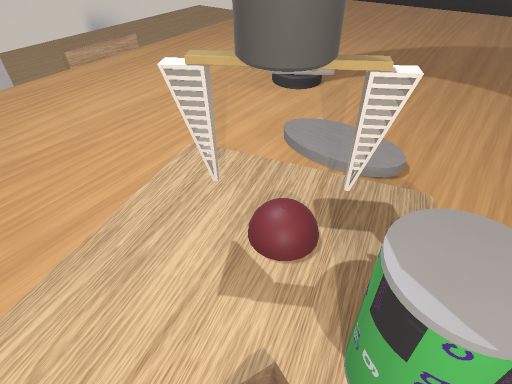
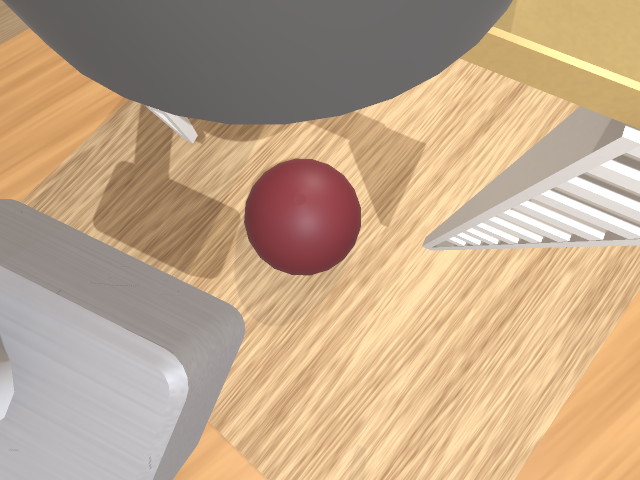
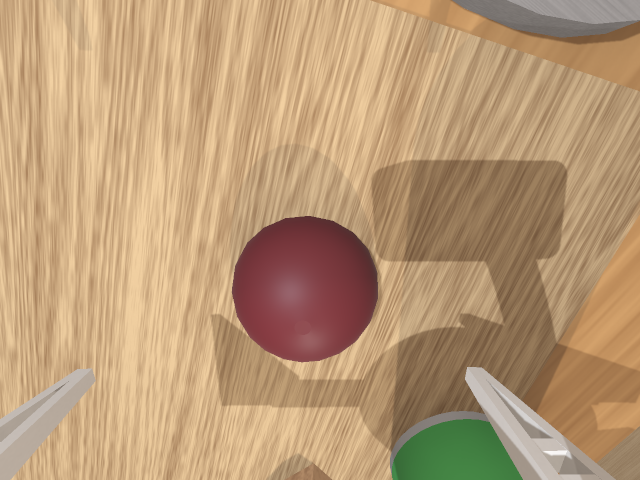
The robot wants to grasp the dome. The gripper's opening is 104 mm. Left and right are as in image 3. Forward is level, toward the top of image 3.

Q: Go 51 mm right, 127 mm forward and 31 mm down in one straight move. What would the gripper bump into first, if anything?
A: Nothing
